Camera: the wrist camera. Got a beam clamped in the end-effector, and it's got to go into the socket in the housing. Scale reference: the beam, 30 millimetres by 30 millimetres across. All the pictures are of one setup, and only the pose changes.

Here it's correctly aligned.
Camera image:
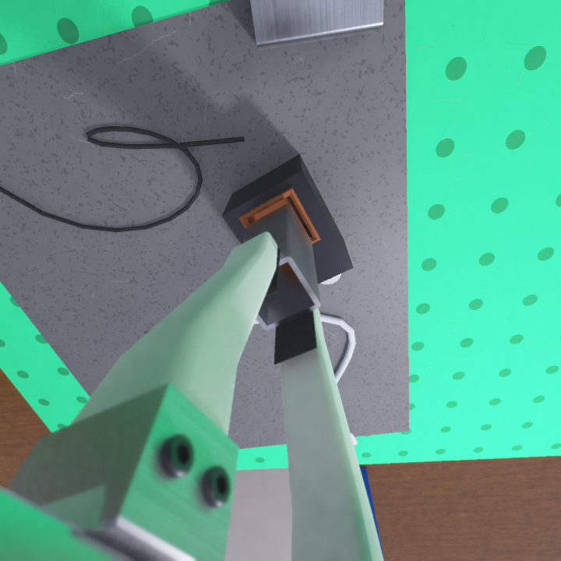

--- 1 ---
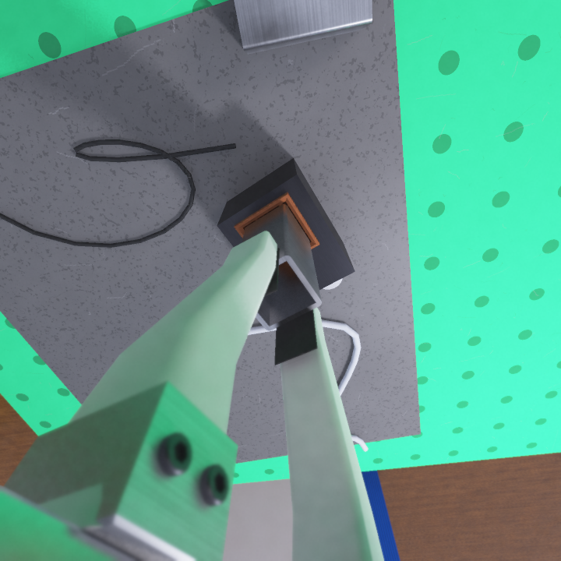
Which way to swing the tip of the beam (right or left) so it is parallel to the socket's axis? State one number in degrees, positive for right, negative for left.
0

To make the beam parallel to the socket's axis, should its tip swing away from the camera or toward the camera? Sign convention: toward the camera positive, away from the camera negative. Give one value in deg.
0

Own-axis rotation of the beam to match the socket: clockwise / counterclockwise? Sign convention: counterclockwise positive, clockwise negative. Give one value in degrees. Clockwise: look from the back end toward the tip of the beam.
0
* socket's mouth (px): (277, 236)

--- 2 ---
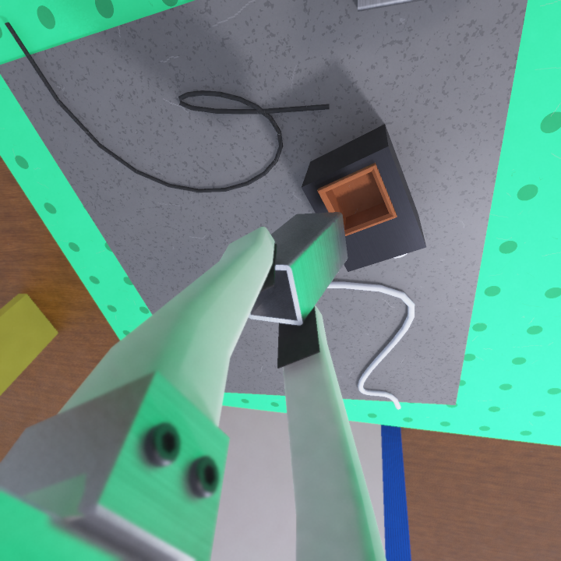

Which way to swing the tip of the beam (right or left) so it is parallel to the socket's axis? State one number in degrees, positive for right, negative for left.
-16

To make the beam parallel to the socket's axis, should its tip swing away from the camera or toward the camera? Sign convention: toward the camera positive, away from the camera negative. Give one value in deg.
7

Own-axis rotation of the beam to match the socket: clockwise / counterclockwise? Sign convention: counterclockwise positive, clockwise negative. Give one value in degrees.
15
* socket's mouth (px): (357, 204)

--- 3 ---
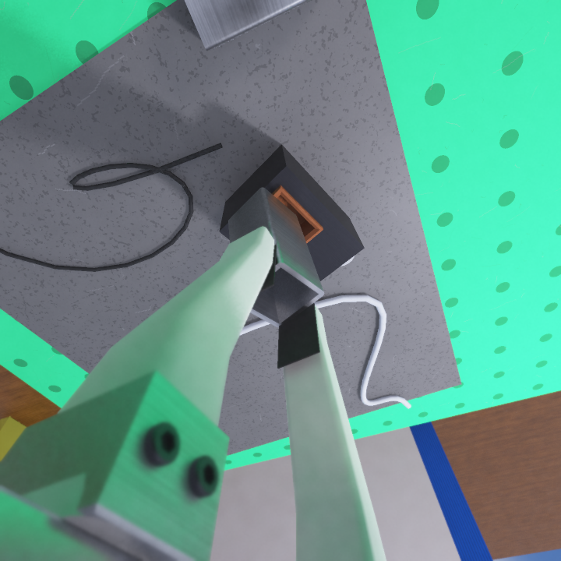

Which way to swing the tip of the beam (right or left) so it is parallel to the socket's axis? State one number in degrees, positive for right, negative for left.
6

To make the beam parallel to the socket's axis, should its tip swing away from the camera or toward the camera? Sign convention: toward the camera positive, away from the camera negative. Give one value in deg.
-6

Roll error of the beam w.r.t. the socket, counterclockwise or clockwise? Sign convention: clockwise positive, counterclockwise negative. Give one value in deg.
-1
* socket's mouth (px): (280, 230)

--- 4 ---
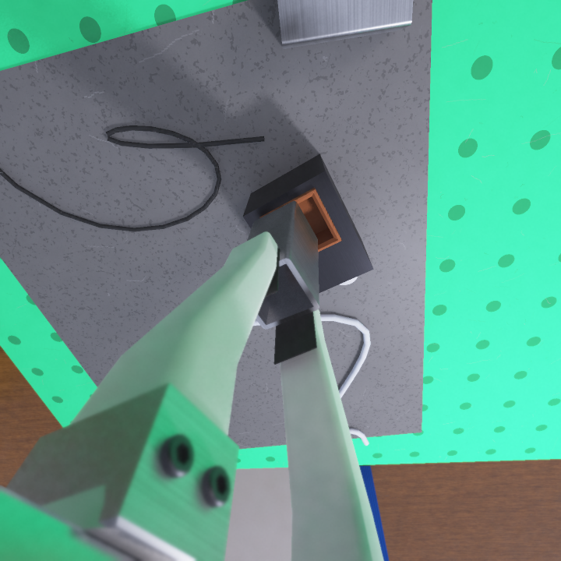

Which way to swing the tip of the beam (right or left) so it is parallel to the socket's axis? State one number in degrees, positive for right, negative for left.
-3

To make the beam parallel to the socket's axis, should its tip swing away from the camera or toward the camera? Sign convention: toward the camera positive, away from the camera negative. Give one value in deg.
-1

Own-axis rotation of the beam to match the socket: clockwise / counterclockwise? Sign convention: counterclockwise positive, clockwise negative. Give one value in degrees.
0
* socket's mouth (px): (301, 230)
